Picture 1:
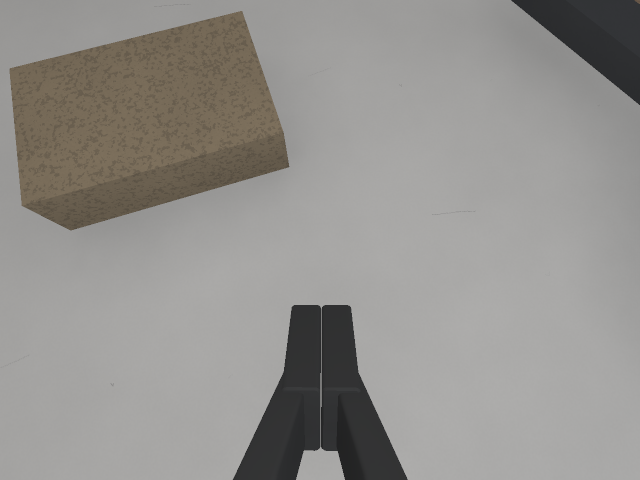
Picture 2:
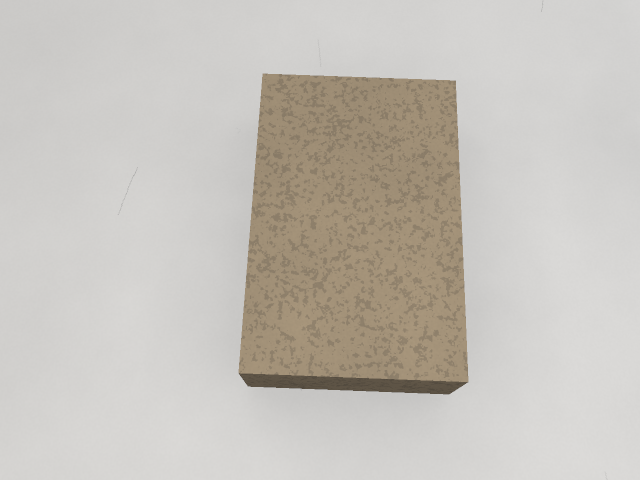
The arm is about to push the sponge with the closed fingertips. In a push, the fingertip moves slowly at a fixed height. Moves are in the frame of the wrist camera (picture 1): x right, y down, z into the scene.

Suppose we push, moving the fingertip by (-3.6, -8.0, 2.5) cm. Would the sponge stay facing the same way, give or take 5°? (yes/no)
no

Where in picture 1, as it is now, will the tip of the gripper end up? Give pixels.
(228, 112)

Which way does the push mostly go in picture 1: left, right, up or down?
up

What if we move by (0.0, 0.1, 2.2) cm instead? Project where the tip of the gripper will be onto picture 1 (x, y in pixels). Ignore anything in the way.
(321, 320)
